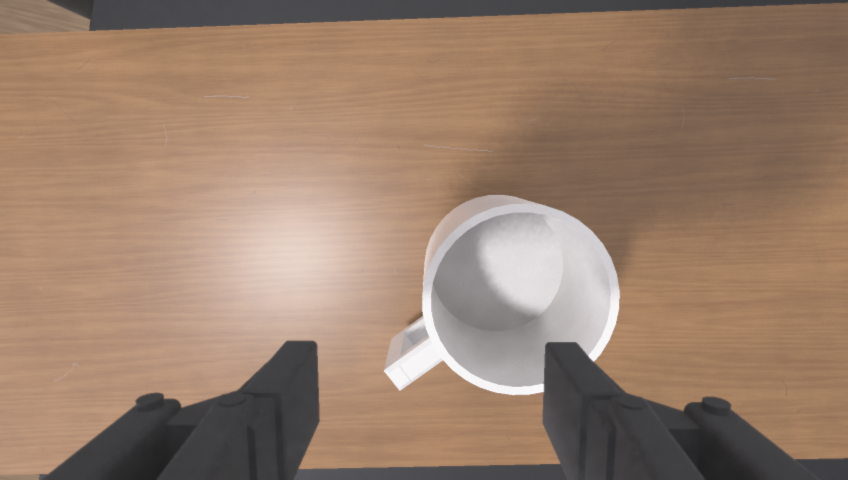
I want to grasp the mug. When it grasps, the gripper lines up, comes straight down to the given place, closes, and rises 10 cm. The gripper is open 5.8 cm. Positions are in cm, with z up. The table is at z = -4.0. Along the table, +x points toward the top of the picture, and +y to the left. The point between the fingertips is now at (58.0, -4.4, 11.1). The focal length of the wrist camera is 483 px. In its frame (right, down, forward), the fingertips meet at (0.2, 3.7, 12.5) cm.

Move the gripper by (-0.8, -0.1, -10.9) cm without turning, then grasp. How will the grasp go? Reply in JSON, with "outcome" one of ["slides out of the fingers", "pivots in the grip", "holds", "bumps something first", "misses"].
{"outcome": "holds"}

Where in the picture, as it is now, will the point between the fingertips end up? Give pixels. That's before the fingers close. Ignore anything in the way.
(433, 300)

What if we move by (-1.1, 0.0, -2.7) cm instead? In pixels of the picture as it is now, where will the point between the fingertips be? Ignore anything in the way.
(430, 380)

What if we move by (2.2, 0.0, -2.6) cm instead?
(430, 278)
